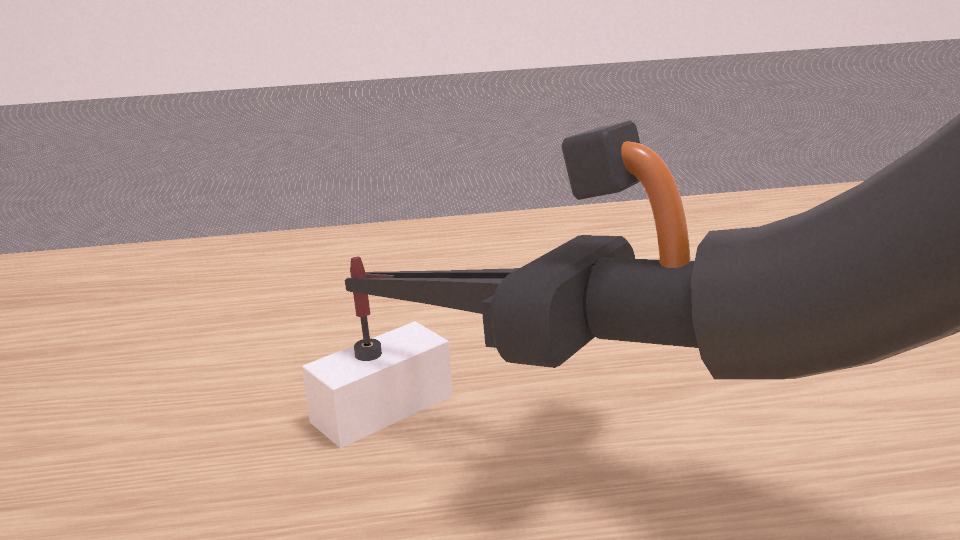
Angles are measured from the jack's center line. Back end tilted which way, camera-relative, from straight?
Away from the camera.
